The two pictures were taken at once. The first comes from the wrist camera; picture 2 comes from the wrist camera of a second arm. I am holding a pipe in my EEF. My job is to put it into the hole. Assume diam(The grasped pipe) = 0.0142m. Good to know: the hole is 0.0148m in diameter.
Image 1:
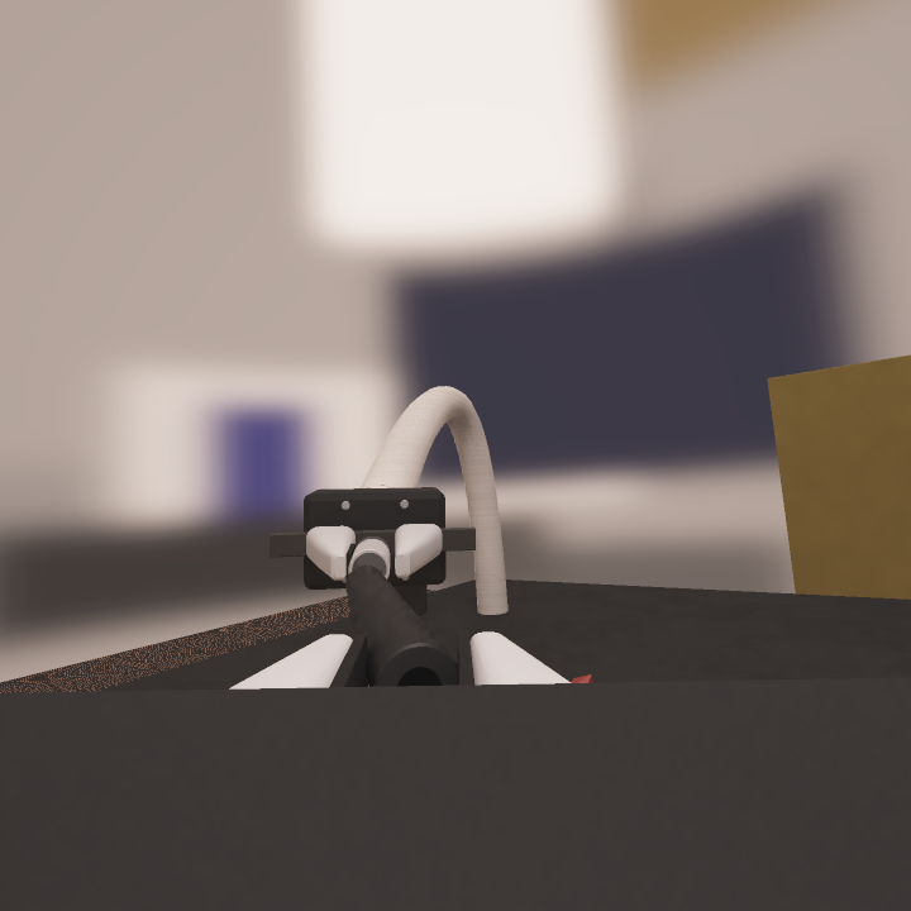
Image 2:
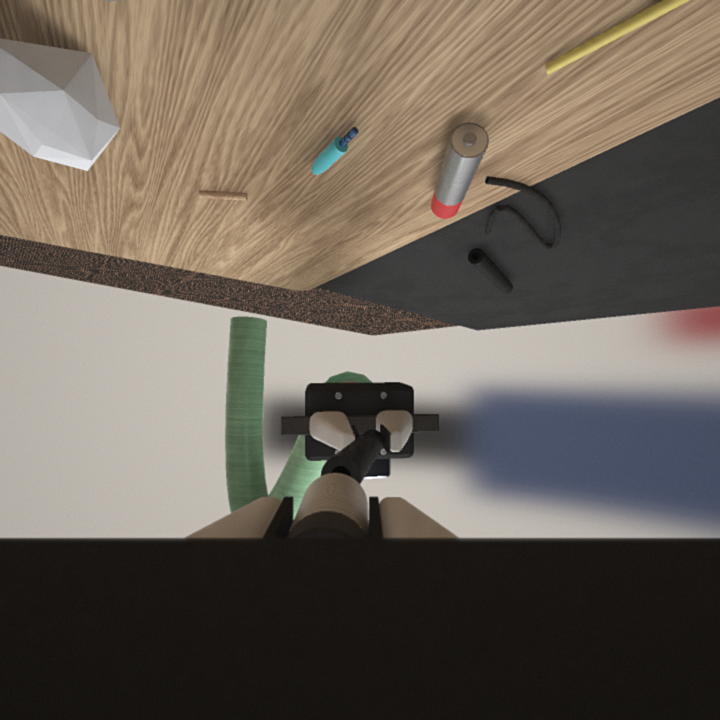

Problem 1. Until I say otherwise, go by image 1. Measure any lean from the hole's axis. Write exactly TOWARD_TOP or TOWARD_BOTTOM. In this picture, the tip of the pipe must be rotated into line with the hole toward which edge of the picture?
TOWARD_TOP
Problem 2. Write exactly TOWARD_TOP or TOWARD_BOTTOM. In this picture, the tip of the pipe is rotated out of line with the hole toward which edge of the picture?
TOWARD_BOTTOM
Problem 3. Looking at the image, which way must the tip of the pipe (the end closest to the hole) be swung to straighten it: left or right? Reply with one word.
right
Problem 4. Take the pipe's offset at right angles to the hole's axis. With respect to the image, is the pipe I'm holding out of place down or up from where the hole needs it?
up
